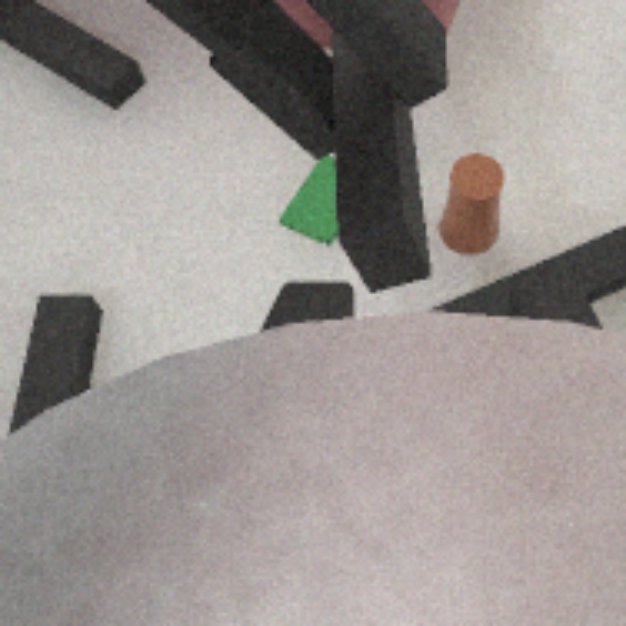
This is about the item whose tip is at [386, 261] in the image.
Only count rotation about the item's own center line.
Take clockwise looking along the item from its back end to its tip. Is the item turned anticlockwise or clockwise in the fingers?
anticlockwise
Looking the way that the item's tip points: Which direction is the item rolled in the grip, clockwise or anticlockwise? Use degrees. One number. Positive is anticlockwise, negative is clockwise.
18.4
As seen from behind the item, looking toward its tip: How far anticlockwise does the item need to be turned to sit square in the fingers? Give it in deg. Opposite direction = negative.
-18.4
